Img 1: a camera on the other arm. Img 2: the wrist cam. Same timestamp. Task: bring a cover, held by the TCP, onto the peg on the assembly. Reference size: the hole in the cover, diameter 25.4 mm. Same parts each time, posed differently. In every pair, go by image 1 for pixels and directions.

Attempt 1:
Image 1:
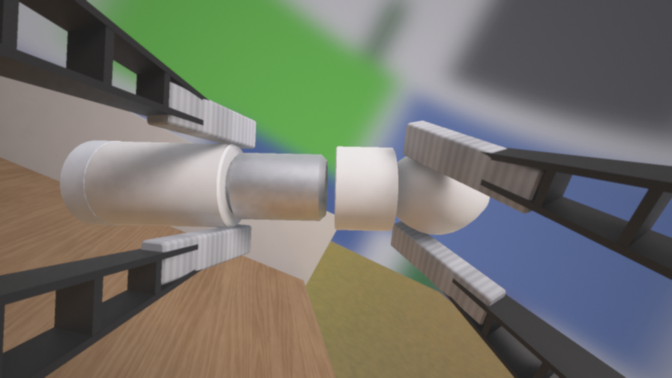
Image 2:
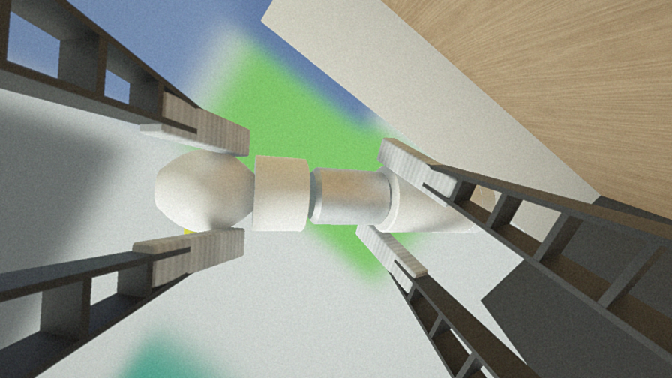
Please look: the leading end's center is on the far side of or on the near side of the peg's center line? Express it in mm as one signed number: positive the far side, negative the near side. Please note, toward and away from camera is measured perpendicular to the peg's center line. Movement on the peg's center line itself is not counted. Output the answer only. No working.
0
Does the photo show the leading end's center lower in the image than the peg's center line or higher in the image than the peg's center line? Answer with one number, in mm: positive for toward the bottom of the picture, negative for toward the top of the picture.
0
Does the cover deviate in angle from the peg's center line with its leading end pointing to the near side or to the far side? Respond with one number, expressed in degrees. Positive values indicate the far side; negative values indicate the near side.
0

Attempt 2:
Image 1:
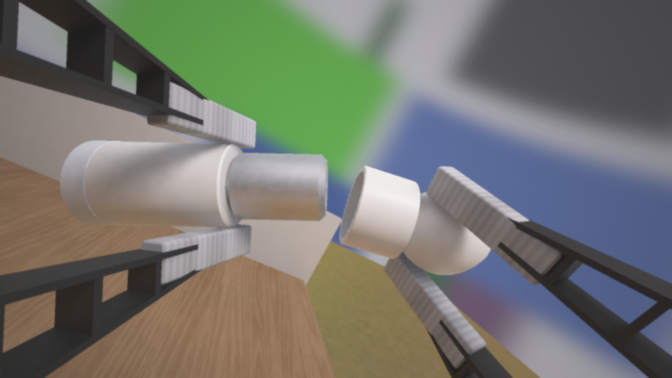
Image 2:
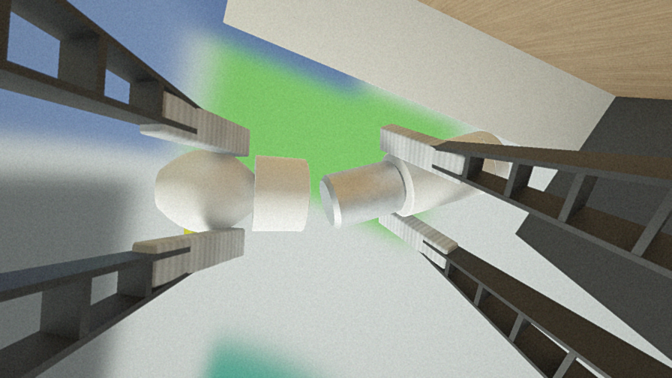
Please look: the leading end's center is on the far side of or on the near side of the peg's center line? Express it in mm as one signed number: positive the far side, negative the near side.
2
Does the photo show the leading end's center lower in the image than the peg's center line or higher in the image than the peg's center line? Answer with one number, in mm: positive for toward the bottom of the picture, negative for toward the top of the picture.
6
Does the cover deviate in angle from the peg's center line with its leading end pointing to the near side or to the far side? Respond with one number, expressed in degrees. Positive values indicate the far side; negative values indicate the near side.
-6

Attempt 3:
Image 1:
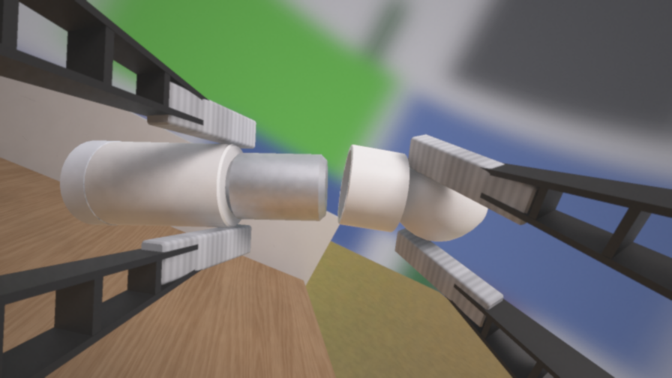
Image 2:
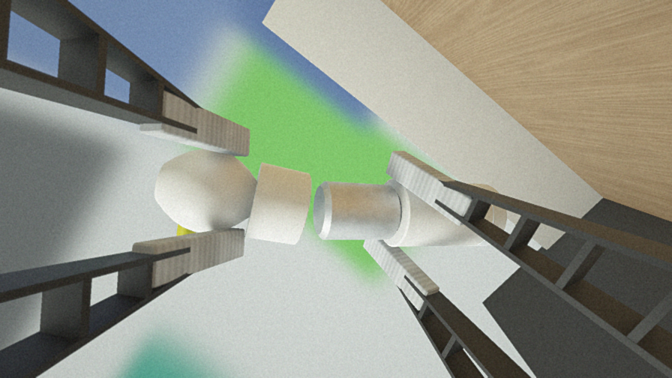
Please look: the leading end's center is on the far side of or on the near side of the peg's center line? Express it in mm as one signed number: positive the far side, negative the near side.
3
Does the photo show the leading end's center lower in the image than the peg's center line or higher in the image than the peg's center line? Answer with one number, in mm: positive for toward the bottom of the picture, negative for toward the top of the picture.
-1
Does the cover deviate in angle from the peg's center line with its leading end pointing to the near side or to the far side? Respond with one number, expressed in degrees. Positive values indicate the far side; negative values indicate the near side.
-4
